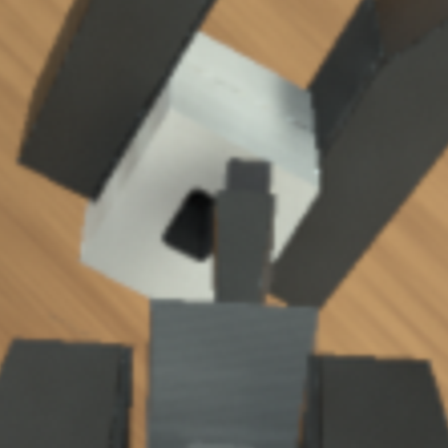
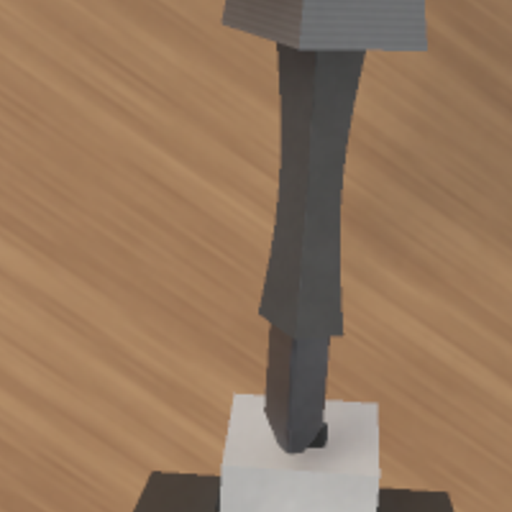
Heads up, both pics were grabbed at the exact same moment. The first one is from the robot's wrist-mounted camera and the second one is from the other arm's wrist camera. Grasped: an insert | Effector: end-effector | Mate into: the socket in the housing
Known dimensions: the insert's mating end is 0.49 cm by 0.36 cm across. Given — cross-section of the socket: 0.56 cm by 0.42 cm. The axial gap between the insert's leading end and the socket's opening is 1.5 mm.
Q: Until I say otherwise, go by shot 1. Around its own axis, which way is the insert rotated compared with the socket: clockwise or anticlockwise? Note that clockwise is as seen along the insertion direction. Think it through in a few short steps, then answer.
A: Across its tip, its midline runs from (239, 171) to (259, 173)
Matched to the socket, that would run from (240, 167) to (258, 177)
So it's rolled about 27° anticlockwise
Answer: Anticlockwise

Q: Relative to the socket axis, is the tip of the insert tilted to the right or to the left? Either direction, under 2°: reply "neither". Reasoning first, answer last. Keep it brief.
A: Tip at (249, 172)
30 mm back along its center line: (232, 367)
If it were straight, that would be at (253, 336)
The difference has a component of 21.1 px to the left
At about 15.13 px/mm, that's 21.1 / 15.13 = 1.4 mm
Its tail end leans asin(1.4 / 30) = 3° that way, so its tip points to the right
Answer: Right

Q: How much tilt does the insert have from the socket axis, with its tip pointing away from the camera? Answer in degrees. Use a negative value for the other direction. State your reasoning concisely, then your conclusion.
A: If it were straight, the insert would be seen about 21° from end-on
It's seen about 26° from end-on
Its tail end leans 26 - 21 = 5° further from the camera, so its tip points nearer to the camera
Answer: -5

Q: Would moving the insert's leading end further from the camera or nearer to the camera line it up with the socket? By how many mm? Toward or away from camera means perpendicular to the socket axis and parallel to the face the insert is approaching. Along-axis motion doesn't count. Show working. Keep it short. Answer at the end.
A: Shot 1: tip at (249, 172), socket at (198, 225)
Shot 2: tip at (291, 449), socket at (303, 432)
Let g be the gap along the axis, d the offset away from shot 1's camera, and s the offset to the right in shot 1
s ≈ 4.0 mm
In shot 1 it looks -4.2 mm out along the axis: 0.38 g + 0.92 d - 0.03 s = -4.2
In shot 2 it looks -1.4 mm out along the axis: 0.9 g + 0.38 d - 0.22 s = -1.4
Solving: g = 1.6 mm, d = -5.1 mm
Answer: Further, 5.1 mm
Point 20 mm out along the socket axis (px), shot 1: (195, 332)
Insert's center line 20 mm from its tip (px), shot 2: (307, 218)
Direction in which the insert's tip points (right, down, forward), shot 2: [-0.07, 0.95, 0.32]
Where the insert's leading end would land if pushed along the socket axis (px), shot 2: (290, 464)
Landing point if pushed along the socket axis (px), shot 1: (249, 165)

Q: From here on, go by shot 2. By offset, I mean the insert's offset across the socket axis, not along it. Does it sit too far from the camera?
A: No.

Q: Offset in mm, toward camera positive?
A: 6.3 mm
